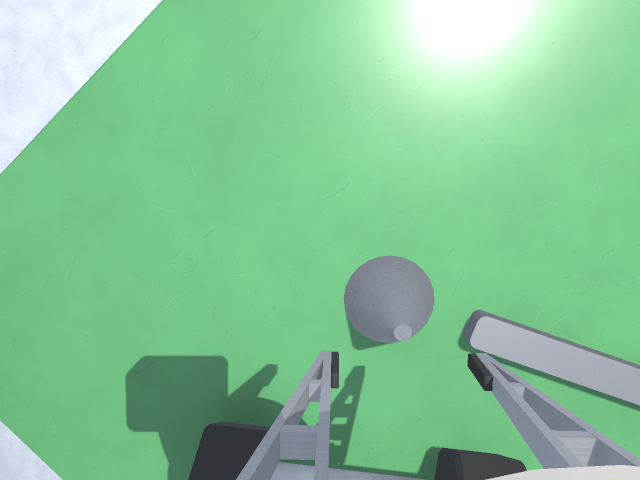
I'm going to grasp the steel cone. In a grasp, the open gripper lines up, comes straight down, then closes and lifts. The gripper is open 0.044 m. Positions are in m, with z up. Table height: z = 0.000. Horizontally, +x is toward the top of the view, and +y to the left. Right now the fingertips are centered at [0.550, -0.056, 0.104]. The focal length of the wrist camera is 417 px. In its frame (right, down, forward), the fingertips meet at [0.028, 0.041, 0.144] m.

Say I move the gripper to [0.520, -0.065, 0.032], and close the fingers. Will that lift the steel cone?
No

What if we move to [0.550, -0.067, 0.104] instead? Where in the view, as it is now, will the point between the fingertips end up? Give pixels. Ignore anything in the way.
[436, 361]

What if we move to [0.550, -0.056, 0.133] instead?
[418, 403]
